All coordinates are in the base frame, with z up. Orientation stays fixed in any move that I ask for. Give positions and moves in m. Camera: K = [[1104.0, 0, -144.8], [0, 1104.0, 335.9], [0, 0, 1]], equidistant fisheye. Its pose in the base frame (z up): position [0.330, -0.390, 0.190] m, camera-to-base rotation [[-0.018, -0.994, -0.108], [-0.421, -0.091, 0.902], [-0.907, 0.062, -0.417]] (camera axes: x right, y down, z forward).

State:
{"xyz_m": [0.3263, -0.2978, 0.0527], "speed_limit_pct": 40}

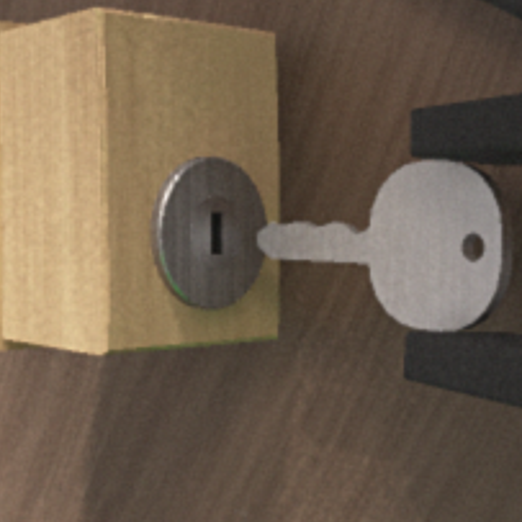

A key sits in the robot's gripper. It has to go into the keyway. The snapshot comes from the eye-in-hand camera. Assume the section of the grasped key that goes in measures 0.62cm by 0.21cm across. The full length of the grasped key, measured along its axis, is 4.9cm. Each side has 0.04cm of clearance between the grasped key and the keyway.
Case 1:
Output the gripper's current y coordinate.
-0.2978 m
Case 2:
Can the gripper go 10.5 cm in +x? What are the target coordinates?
[0.4313, -0.2978, 0.0527]
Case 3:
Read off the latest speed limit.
40%
